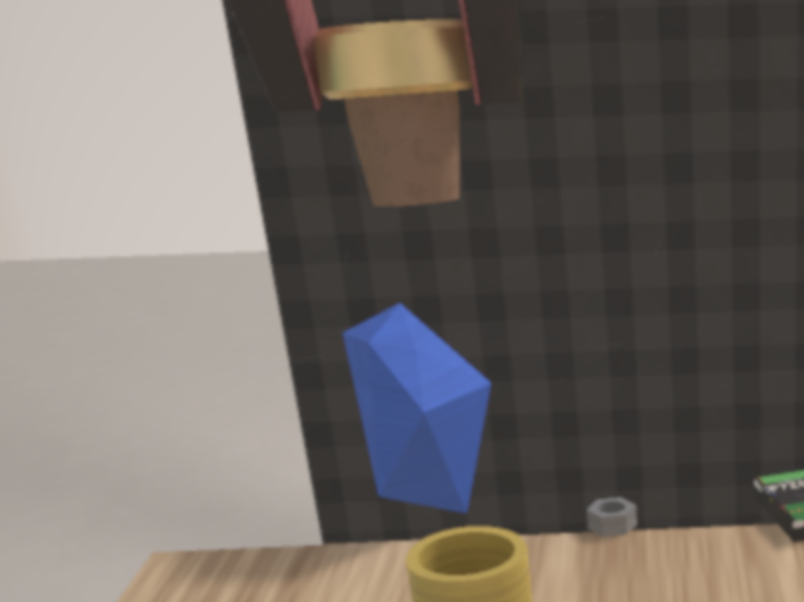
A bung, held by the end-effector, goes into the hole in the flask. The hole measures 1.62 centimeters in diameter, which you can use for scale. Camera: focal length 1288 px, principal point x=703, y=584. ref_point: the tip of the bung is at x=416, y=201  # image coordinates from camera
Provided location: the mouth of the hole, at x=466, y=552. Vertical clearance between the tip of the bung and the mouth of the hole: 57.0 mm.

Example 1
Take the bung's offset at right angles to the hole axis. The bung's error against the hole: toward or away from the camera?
Away
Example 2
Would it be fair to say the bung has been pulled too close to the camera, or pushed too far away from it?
pushed
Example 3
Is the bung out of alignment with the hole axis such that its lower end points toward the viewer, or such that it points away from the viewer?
toward
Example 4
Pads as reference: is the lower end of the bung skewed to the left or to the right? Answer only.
right
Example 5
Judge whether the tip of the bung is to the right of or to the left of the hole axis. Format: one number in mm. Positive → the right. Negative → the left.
-0.8
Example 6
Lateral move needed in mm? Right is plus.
0.8 mm
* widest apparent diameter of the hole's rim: 98 px
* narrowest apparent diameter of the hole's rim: 42 px
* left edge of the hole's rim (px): x=417, y=558
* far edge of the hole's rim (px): x=463, y=532
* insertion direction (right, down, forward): [0.03, 0.88, 0.47]
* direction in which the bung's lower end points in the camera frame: [0.07, 0.93, 0.37]
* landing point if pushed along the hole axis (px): x=460, y=542
